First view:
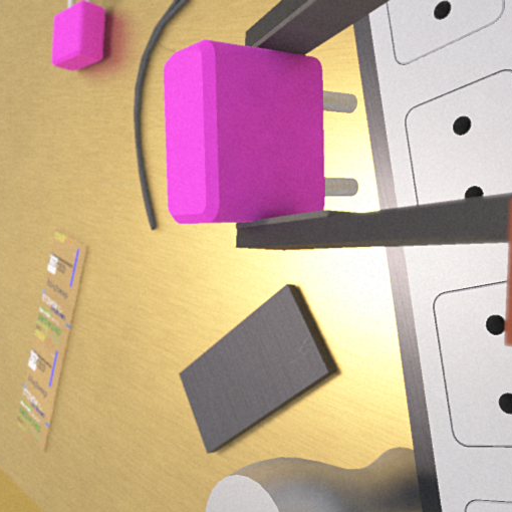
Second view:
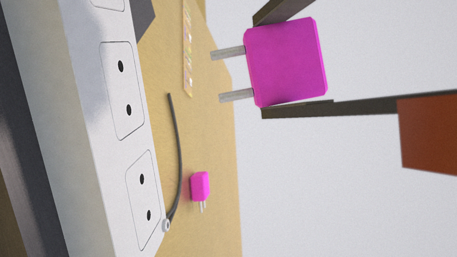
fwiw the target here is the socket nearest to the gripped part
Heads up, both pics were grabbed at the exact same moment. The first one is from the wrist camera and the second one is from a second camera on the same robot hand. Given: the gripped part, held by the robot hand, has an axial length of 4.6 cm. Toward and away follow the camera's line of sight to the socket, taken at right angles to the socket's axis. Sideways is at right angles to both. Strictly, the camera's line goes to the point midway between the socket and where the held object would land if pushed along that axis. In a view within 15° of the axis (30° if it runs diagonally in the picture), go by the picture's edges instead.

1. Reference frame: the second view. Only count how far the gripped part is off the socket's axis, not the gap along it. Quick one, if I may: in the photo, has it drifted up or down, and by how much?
Up, 1.1 mm
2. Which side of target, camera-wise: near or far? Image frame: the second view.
Far.
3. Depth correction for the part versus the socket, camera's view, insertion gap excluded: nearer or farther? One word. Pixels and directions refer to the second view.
nearer
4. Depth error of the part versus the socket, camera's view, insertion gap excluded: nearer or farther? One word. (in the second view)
farther
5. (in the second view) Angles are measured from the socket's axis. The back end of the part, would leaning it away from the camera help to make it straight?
No
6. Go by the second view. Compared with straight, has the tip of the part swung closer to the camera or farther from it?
closer
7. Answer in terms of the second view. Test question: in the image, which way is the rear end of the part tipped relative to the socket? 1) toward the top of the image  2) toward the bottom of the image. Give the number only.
1
